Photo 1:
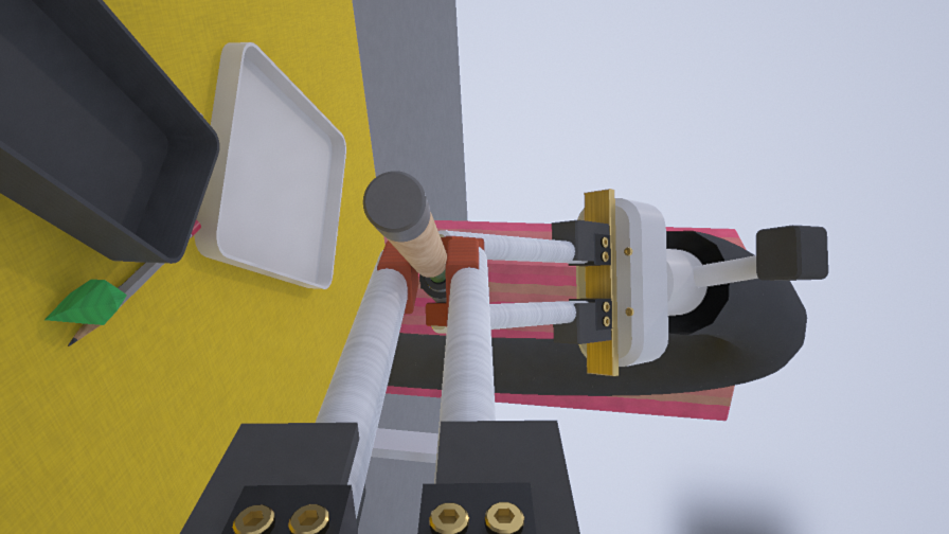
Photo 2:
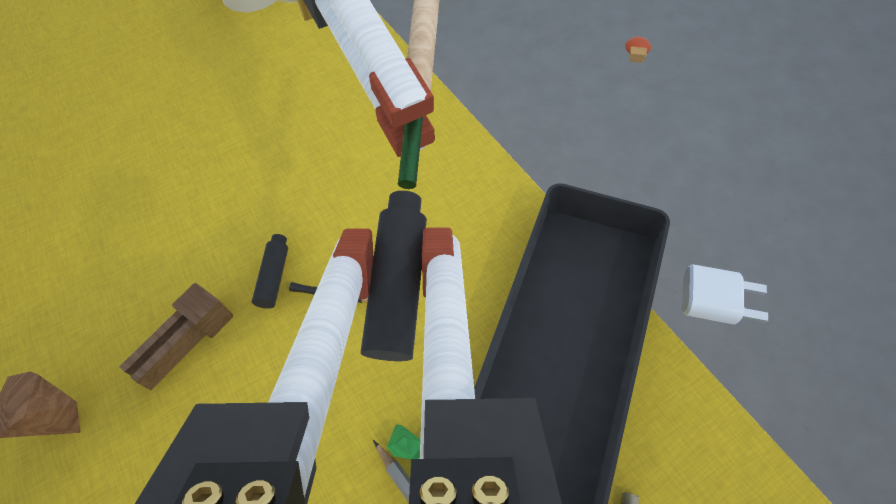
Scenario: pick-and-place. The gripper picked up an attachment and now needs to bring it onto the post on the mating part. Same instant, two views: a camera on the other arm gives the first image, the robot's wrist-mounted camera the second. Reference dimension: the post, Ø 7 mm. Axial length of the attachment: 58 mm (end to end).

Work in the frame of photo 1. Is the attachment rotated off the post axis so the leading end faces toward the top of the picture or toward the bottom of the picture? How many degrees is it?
Up, 1°
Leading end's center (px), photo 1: (439,274)
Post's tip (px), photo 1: (438,273)
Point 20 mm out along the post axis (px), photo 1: (441,278)
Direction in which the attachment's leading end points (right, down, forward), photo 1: [-0.01, -0.13, -0.99]
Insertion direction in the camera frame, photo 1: [-0.01, -0.12, -0.99]
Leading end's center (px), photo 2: (405,197)
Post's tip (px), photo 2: (406,184)
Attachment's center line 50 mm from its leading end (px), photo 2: (389,331)
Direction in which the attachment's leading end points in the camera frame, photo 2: [0.08, -0.92, 0.38]
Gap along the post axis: 5 mm
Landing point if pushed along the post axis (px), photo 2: (406,184)
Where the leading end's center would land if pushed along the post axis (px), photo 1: (438,273)
